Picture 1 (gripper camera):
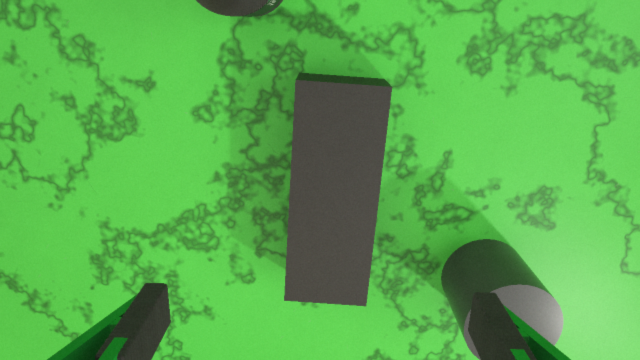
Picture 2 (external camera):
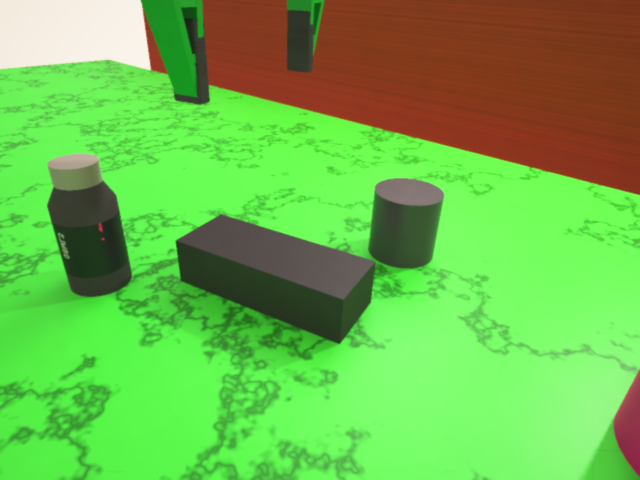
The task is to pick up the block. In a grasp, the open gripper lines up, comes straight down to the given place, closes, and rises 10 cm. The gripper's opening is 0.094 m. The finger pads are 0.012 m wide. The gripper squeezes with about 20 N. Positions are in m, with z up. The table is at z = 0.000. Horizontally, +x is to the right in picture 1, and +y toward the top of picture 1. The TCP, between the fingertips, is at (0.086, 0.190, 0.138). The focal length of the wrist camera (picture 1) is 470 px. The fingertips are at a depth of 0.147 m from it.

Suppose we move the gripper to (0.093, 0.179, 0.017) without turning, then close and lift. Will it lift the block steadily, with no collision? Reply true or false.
true
